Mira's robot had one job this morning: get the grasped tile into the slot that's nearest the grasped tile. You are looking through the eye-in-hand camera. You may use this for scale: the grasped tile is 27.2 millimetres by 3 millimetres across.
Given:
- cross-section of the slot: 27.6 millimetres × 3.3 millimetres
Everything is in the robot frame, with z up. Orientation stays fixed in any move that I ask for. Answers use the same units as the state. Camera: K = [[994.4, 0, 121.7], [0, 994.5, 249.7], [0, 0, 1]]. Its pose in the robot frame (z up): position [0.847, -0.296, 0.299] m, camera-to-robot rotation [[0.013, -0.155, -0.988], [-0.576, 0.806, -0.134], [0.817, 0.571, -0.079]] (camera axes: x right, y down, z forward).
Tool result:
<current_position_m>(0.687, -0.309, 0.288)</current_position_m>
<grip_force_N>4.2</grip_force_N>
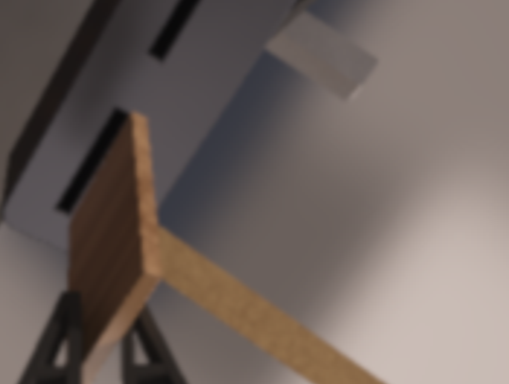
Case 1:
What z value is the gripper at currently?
0.288 m
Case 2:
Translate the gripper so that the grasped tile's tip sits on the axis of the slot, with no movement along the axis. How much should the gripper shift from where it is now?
(-0.005, 0.006, 0.000)
